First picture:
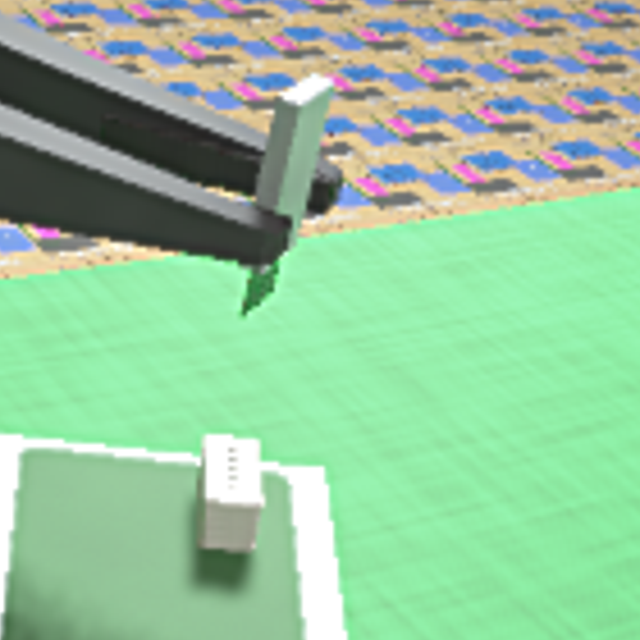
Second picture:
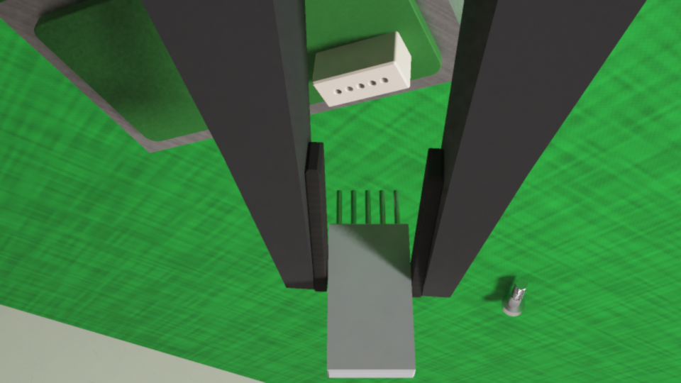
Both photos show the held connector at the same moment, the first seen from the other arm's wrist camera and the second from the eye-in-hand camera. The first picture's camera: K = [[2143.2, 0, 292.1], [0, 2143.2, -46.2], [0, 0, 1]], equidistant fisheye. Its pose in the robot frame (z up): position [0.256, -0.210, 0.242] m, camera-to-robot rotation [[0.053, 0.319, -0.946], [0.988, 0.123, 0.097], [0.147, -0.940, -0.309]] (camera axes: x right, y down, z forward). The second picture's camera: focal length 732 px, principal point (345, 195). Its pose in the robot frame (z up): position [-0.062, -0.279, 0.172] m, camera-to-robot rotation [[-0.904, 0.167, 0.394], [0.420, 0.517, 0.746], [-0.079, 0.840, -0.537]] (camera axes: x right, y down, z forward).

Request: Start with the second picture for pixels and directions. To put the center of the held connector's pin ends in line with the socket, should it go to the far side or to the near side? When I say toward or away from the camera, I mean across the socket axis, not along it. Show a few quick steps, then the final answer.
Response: The second picture: tip at (367, 191), socket at (360, 86)
The first picture: tip at (256, 304), socket at (232, 468)
Let g be the gap along the axis, d the offset away from the second picture's camera, and s the offset to the right in the second picture
s ≈ 3.0 mm
In the second picture it looks 18.4 mm out along the axis: 0.75 g + 0.66 d - 0.01 s = 18.4
In the first picture it looks -0.4 mm across the axis (right is positive): 0.94 d + 0.34 s = -0.4
Solving: g = 25.9 mm, d = -1.5 mm
=> far side
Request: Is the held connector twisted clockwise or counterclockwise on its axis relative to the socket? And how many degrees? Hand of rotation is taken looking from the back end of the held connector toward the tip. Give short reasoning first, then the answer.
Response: Across its tip, its midline runs from (336, 191) to (398, 191)
Matched to the socket, that would run from (339, 197) to (396, 184)
So it's rolled about 25° clockwise
=> 25° clockwise
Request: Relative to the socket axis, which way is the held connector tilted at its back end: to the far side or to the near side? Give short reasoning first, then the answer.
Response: Tip at (367, 191)
30 mm back along its center line: (370, 354)
If it were straight, that would be at (355, 351)
The difference has a component of 2.7 px to the far side
At about 2.28 px/mm, that's 2.7 / 2.28 = 1.2 mm
Its back end leans asin(1.2 / 30) = 2° that way, so its tip points to the near side
=> far side
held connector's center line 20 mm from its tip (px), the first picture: (286, 176)
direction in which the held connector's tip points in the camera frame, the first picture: [-0.21, 0.94, 0.25]
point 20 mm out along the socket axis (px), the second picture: (353, 168)
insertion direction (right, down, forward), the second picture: [0.08, -0.84, 0.54]
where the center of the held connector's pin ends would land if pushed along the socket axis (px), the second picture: (375, 82)
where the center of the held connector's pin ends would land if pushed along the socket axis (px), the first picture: (232, 456)
